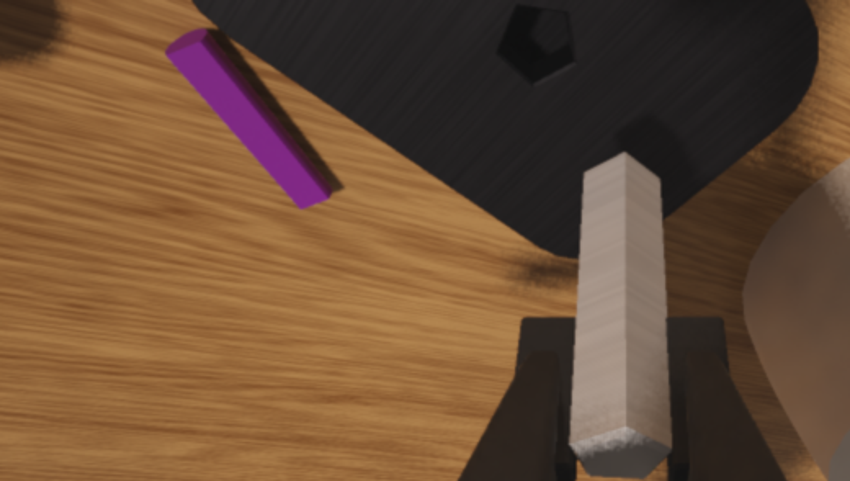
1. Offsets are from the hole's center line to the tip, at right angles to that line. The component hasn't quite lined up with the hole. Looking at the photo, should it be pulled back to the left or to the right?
It should be pulled back to the left.
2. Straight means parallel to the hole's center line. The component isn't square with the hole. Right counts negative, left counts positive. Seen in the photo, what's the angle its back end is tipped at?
10°
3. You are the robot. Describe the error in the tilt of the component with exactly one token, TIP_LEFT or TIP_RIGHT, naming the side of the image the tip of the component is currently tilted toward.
TIP_RIGHT
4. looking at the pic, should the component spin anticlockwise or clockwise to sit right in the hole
anticlockwise
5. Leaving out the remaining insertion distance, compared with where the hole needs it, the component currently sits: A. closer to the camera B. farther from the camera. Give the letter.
B
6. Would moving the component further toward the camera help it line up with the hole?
Yes
